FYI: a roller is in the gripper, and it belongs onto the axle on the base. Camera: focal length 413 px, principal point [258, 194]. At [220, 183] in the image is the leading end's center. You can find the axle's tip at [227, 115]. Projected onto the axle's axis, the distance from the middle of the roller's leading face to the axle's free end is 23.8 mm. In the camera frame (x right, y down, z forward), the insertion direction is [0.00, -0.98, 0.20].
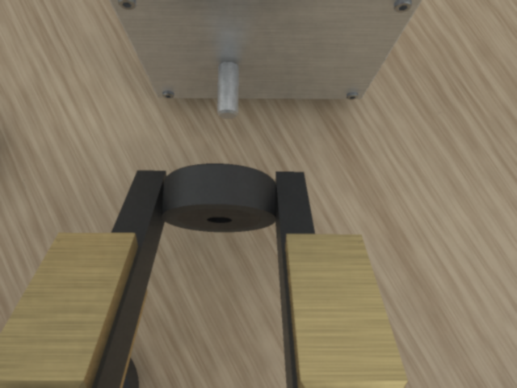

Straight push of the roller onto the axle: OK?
No. Swing the roller's rear end 6.2° away from the camera, pivoting on its leading end. Move the roller 0.002 m right and 0.001 m towards the camera. Then guide it straight on.
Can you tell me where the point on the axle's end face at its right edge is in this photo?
[235, 116]
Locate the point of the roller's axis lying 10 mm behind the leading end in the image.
[219, 211]
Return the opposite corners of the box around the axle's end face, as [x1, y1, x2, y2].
[219, 112, 235, 118]
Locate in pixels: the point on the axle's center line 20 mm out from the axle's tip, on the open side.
[226, 171]
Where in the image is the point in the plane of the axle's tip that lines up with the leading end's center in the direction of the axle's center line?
[221, 117]
